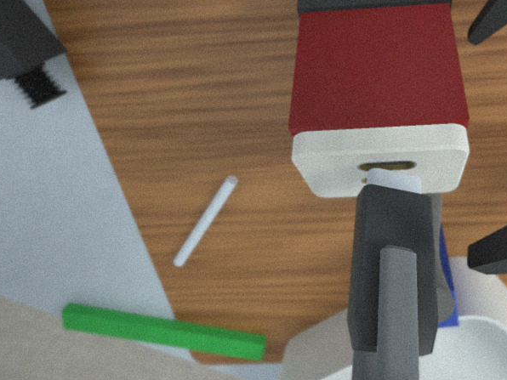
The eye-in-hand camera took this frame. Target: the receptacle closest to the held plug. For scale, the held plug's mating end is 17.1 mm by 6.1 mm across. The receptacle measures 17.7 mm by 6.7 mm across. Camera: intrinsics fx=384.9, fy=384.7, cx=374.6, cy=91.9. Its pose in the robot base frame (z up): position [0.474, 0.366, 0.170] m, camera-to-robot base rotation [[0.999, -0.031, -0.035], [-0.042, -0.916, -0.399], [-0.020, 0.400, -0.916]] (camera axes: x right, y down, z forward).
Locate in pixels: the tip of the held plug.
(394, 176)
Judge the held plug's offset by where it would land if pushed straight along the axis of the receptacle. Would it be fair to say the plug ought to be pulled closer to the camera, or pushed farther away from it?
pushed
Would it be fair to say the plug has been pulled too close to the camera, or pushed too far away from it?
pulled
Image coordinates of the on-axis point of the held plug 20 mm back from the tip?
(393, 240)
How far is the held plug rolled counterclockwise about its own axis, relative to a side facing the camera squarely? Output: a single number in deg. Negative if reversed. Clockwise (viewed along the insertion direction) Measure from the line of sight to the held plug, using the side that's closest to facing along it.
-20
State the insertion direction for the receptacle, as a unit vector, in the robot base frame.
[-0.02, 0.56, -0.83]
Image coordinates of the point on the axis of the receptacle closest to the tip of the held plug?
(387, 178)
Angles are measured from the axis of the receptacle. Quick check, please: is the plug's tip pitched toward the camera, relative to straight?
No
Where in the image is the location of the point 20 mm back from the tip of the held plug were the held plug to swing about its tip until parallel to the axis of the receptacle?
(397, 244)
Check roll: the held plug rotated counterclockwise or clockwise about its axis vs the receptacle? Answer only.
clockwise
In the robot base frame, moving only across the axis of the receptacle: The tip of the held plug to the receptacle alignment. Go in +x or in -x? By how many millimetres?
-x, 2.2 mm
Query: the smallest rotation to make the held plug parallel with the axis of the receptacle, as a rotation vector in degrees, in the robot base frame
[9, 3, 2]
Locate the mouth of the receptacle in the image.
(386, 166)
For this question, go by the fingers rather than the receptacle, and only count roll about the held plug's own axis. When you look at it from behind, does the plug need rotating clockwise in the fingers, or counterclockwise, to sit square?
clockwise
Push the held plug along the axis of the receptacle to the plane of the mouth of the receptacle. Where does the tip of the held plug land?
(393, 164)
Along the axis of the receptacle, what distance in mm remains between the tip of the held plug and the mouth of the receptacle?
3.9 mm
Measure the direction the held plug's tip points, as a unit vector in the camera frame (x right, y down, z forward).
[0.04, -0.75, 0.66]
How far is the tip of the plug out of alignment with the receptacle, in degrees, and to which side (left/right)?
3 degrees, right
